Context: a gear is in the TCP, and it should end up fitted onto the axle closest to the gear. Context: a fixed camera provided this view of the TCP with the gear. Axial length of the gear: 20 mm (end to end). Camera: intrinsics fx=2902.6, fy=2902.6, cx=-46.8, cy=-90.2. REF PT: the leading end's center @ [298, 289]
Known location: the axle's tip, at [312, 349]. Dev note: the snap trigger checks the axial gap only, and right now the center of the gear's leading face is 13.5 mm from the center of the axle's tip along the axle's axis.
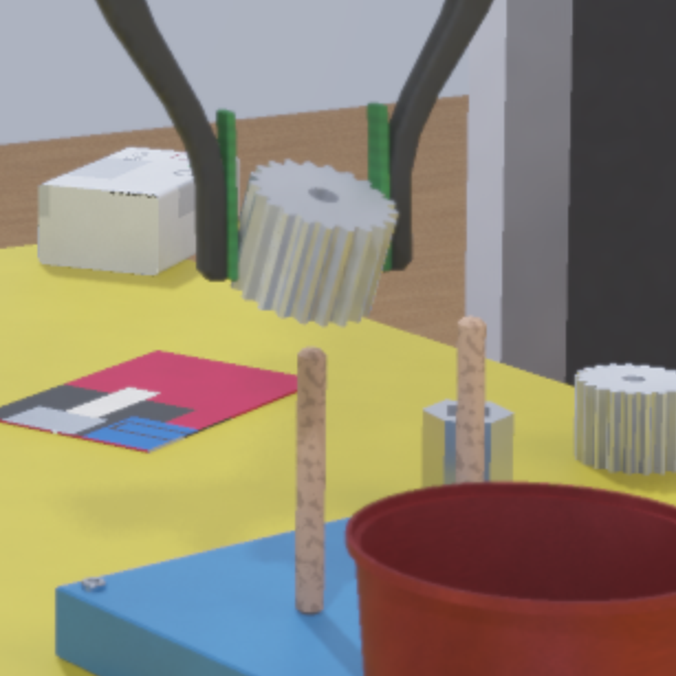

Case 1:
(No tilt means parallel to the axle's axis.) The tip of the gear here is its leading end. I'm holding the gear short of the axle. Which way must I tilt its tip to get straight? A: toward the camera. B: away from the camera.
A
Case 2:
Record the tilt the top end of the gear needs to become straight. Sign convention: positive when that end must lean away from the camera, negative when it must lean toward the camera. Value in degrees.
13°
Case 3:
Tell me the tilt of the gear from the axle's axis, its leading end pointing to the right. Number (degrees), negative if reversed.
-13
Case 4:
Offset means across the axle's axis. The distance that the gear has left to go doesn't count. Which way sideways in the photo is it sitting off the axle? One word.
left
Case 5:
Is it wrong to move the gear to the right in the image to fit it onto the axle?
No
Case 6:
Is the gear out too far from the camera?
No
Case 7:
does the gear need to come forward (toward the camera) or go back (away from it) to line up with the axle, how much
back, 7.2 mm
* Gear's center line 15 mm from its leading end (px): [317, 219]
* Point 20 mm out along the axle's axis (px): [313, 248]
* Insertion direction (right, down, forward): [0.00, 1.00, 0.10]
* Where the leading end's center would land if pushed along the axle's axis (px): [297, 358]
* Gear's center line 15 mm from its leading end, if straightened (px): [298, 211]
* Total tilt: 18°
